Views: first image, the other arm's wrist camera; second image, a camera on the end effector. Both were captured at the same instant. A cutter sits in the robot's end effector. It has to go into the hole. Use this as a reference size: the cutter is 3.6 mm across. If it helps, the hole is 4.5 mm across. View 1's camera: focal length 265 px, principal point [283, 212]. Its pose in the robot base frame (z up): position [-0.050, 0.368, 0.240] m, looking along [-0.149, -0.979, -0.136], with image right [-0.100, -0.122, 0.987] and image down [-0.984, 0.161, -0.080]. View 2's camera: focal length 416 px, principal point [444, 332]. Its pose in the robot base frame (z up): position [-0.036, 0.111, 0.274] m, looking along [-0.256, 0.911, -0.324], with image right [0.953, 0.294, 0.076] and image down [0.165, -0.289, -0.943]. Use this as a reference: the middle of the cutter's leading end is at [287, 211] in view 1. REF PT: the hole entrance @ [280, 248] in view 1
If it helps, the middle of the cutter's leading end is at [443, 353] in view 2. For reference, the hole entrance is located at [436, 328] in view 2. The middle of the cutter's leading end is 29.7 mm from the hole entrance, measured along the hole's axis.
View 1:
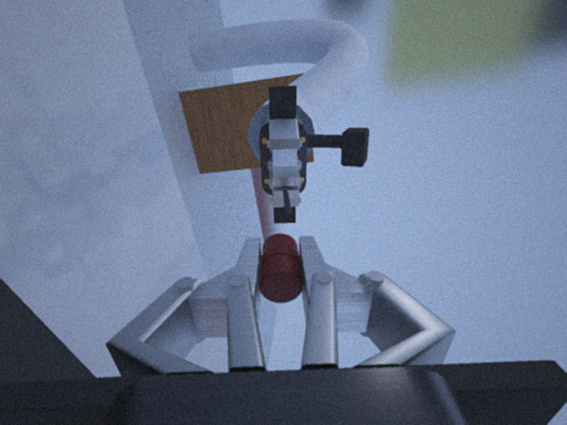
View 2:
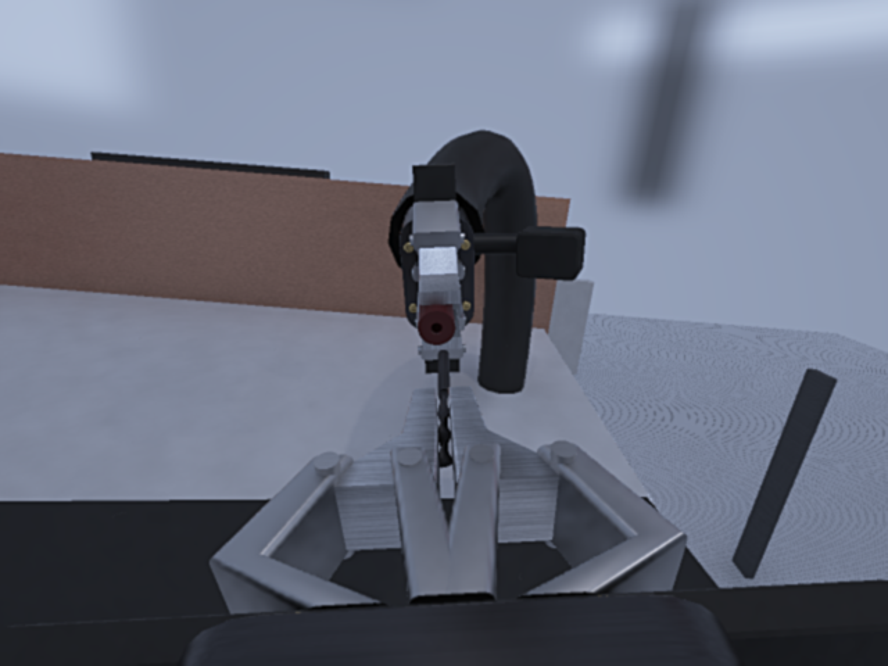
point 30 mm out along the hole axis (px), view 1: [279, 214]
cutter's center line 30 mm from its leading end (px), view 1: [285, 190]
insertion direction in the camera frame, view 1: [0.03, 0.47, -0.88]
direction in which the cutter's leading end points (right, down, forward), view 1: [0.04, 0.45, -0.89]
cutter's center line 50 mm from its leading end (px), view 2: [445, 464]
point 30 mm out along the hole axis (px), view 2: [437, 366]
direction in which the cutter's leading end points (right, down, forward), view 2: [-0.01, -0.44, 0.90]
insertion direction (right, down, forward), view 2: [-0.03, -0.43, 0.90]
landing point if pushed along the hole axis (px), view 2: [441, 317]
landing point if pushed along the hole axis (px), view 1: [291, 243]
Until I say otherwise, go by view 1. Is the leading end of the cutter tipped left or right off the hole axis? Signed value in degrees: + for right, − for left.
1
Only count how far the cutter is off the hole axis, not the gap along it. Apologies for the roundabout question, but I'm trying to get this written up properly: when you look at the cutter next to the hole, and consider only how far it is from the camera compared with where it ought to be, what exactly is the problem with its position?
It's too close to the camera
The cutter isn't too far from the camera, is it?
No, it isn't.
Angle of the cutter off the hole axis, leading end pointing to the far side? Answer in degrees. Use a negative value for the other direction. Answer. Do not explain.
-1
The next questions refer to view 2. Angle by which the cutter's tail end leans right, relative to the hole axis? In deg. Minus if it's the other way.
-1
